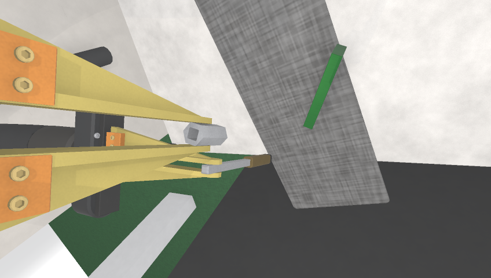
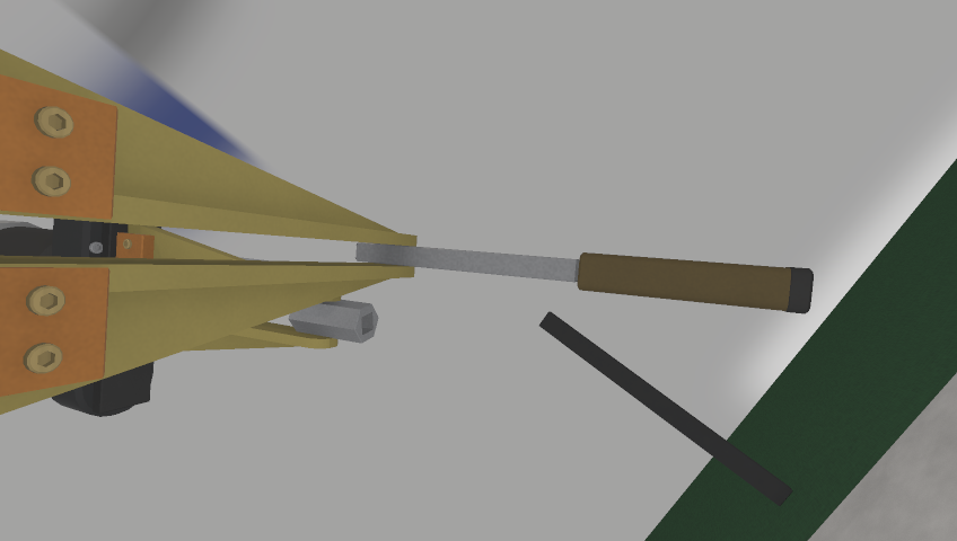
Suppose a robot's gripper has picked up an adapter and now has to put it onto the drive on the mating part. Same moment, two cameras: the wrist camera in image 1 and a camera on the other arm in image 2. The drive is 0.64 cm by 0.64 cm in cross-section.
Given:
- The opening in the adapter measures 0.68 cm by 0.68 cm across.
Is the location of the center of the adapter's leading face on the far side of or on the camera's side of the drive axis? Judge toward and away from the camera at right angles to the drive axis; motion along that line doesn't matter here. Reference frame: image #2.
Far side
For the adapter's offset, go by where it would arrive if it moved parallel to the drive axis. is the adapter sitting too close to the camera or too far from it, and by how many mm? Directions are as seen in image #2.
too far from the camera, 14.5 mm
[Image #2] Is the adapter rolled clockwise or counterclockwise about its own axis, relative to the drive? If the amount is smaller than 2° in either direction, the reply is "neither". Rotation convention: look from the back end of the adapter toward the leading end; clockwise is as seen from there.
Clockwise
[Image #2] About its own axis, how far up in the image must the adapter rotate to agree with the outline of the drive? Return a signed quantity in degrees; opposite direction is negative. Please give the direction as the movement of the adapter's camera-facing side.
12.3
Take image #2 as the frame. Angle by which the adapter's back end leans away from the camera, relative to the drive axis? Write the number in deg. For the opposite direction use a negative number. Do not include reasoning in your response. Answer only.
1.5
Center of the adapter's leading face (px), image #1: [218, 134]
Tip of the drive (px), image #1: [204, 169]
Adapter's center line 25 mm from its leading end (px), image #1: [197, 134]
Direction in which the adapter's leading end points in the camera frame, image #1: [0.41, 0.00, 0.91]
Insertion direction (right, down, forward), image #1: [0.43, 0.01, 0.90]
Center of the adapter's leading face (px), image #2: [367, 323]
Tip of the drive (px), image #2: [359, 251]
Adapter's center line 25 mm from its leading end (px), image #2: [312, 314]
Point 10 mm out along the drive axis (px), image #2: [334, 249]
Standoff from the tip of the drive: 2.7 mm
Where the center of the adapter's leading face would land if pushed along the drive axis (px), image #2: [373, 324]
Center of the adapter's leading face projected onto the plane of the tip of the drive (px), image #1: [220, 134]
